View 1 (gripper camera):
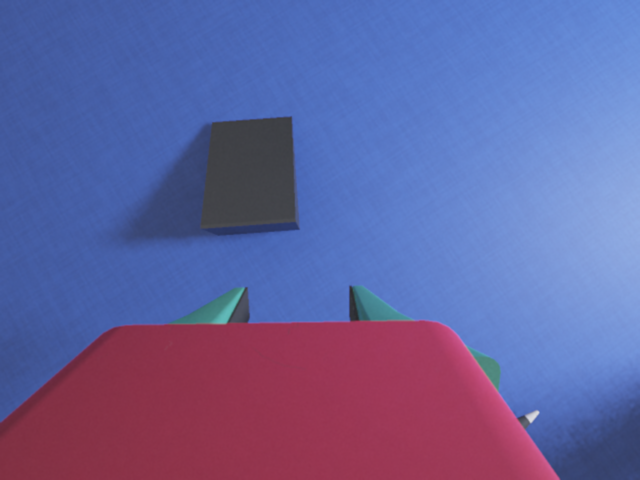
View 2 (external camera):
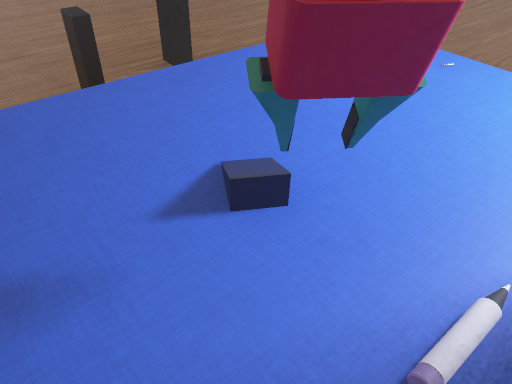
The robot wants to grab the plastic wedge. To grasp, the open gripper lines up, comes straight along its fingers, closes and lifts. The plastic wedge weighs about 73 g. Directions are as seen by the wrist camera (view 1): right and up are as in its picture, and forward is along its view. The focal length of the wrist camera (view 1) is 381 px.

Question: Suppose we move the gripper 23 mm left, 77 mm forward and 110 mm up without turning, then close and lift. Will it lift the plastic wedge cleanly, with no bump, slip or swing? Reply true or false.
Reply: false
